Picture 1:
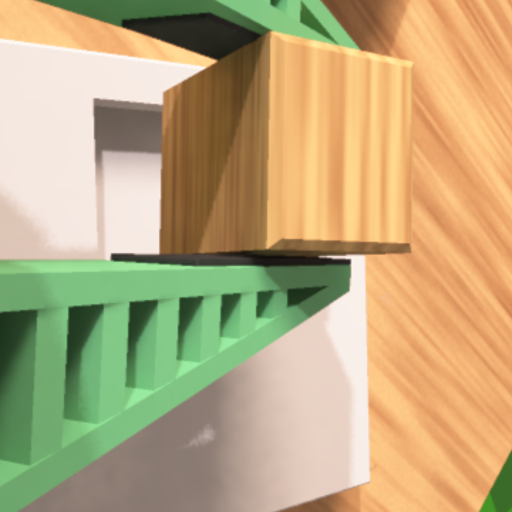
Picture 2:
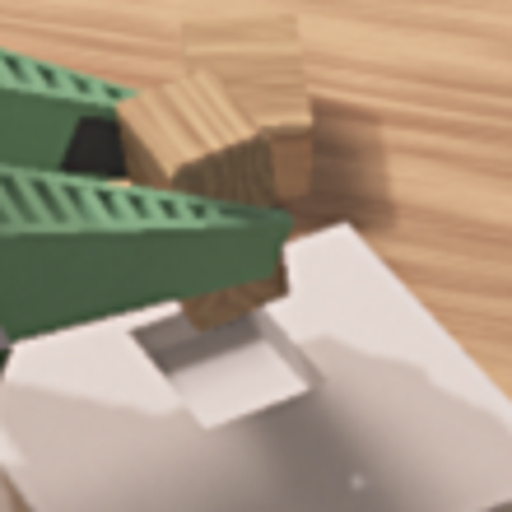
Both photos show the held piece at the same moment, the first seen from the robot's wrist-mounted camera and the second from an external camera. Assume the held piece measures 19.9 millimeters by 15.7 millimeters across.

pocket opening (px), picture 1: [177, 197]
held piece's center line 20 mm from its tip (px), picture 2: [201, 182]
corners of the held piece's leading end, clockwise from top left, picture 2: [153, 265], [233, 233], [283, 298], [202, 332]
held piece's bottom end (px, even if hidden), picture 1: [222, 179]

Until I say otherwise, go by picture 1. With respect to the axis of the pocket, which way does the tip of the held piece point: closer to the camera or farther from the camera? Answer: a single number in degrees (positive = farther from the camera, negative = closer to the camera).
6
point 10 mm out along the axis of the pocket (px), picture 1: [210, 195]

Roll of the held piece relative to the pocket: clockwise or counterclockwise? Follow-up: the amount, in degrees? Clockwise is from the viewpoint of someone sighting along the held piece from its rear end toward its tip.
4 deg clockwise

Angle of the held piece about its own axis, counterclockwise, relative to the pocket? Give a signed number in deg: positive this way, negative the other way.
-4
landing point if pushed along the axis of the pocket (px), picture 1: [174, 184]
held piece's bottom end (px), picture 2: [217, 282]
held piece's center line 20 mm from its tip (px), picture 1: [291, 162]

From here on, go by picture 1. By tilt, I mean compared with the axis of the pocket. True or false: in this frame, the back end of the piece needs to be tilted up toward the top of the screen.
False

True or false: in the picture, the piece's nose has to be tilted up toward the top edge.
True
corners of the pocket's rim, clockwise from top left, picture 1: [92, 97], [245, 112], [249, 283], [99, 295]

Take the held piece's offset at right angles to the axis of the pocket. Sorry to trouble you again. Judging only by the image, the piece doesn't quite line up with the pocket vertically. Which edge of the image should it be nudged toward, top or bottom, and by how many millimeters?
Bottom, 1.9 mm

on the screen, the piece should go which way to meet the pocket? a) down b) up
a
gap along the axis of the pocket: 13.9 mm
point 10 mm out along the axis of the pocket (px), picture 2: [226, 307]
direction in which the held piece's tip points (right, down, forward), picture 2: [0.12, 0.72, 0.68]
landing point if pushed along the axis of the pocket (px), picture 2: [218, 349]
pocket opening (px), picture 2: [226, 355]
